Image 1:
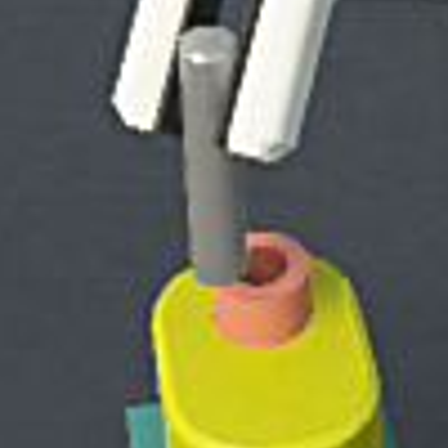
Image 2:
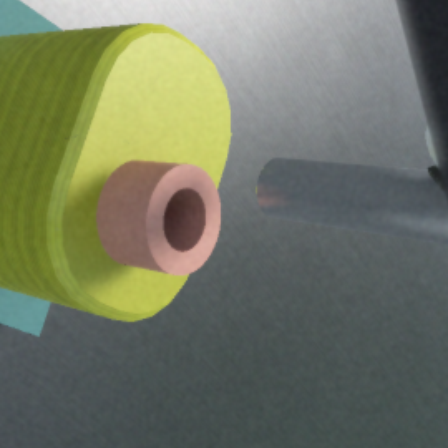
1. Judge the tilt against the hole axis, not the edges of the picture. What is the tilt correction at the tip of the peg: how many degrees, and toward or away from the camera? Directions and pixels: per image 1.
1.8° away from the camera
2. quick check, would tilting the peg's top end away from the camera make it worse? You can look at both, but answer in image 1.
yes
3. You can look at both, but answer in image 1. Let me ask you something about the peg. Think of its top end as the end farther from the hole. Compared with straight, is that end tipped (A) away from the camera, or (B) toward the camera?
A
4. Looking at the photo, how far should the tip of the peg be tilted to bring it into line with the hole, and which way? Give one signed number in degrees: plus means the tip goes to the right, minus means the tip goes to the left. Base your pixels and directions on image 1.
1.6°
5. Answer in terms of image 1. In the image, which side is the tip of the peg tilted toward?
Left
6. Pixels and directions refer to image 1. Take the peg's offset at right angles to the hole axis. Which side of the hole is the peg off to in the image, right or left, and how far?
Left, 5 mm
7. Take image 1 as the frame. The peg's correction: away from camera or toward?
Away from the camera.
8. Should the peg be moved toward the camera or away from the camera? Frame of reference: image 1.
away from the camera
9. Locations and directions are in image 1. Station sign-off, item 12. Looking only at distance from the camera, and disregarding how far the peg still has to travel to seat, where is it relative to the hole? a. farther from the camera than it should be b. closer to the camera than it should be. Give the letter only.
b
